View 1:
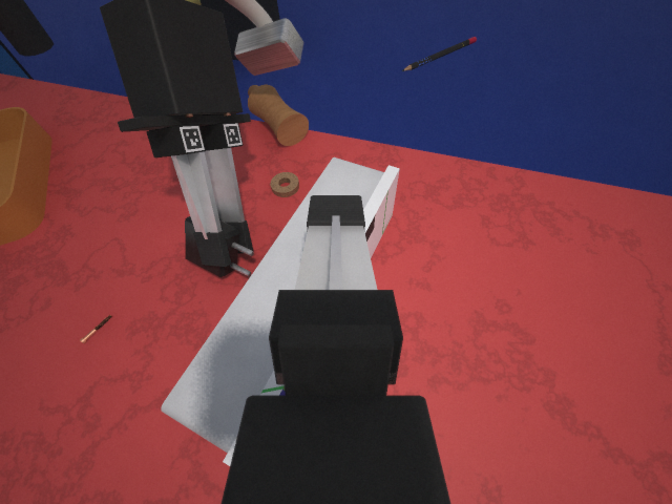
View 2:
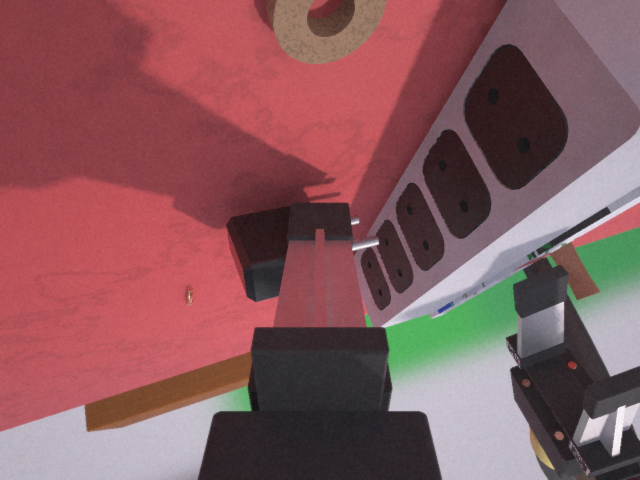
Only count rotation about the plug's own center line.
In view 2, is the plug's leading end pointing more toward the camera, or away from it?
away
